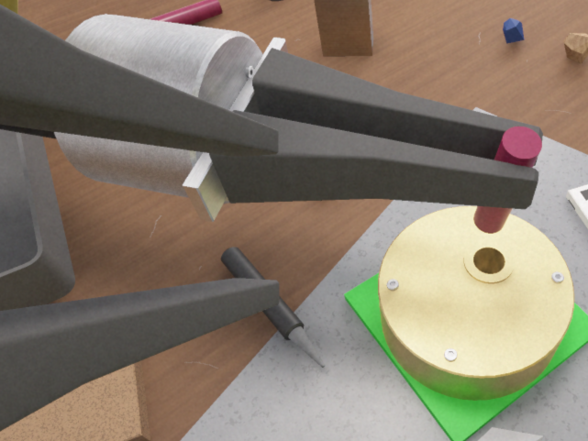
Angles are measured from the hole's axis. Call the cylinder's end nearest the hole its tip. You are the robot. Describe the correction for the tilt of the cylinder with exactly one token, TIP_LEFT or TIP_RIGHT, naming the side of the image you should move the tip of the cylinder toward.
TIP_RIGHT
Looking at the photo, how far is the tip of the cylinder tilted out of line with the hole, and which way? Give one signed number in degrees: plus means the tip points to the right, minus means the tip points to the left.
-6.3°
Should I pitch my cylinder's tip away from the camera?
No.
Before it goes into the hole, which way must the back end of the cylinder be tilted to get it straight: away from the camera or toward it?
The back end must be tilted 6.9° away from the camera.
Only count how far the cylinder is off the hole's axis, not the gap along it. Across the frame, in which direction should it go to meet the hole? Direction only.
right
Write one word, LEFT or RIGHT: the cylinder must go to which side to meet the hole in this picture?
RIGHT
